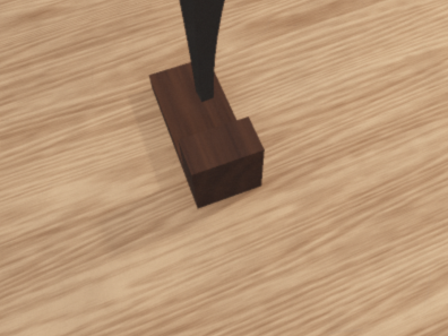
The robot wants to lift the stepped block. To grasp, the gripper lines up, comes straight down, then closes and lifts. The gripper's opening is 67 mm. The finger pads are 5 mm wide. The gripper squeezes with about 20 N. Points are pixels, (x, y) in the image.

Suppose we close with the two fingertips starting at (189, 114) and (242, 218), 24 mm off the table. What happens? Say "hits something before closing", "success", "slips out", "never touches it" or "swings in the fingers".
success
